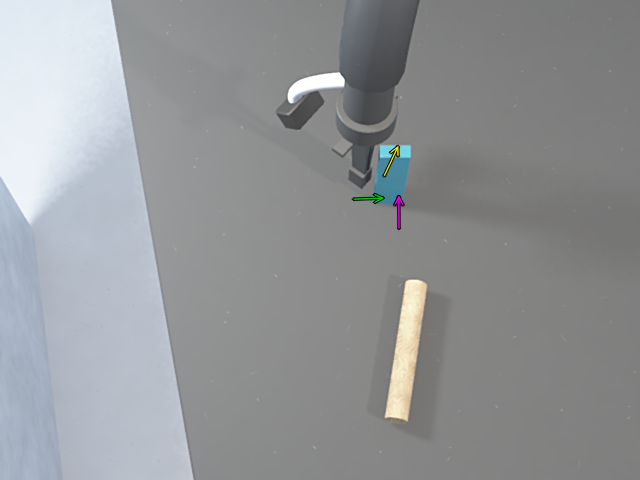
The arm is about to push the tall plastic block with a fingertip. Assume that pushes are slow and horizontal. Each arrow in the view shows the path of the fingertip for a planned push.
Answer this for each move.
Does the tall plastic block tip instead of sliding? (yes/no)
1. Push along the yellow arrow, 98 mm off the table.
yes
